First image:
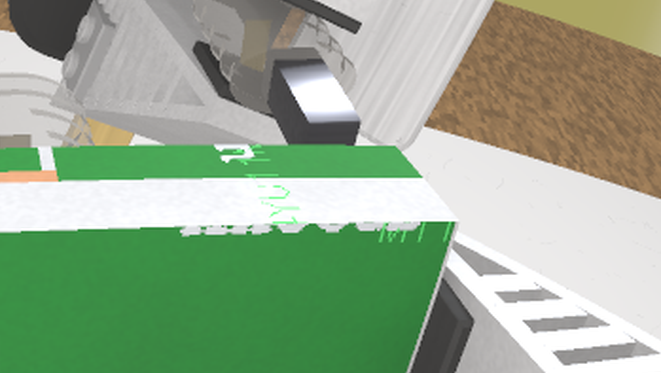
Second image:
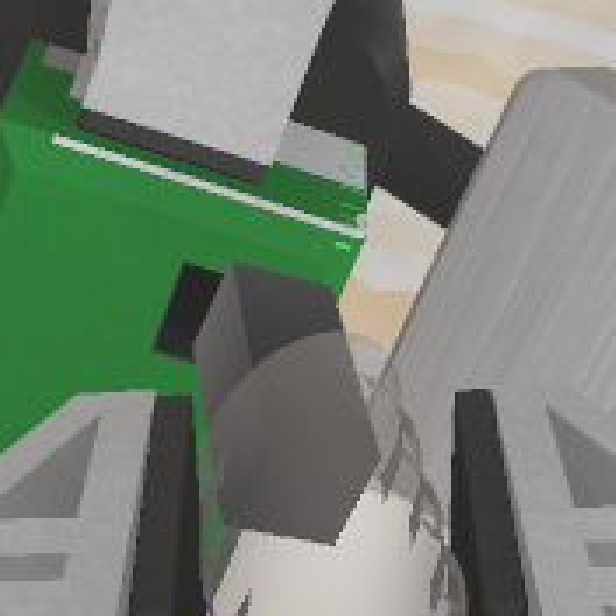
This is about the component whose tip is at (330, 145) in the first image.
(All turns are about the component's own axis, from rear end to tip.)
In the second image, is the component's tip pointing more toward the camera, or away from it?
Away

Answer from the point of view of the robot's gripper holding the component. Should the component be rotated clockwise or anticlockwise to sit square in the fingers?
Anticlockwise
